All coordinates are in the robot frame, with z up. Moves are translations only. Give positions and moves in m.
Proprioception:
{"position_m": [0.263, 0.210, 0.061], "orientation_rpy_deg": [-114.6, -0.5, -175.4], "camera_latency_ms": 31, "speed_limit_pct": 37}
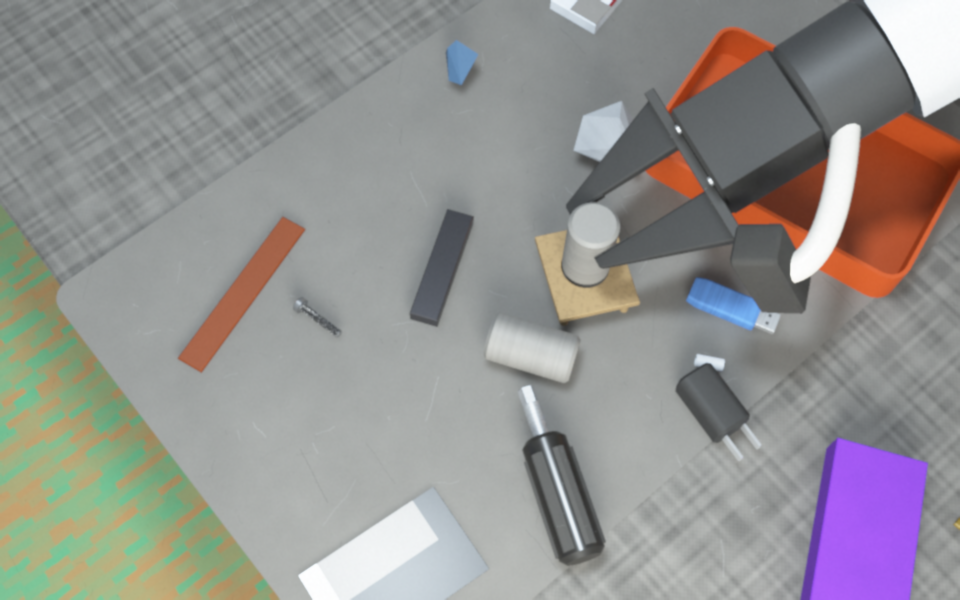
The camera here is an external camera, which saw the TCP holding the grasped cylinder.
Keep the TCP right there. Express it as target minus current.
[0.000, 0.000, 0.000]

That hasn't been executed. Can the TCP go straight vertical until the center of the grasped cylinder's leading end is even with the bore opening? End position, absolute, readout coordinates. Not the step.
[0.263, 0.210, 0.059]
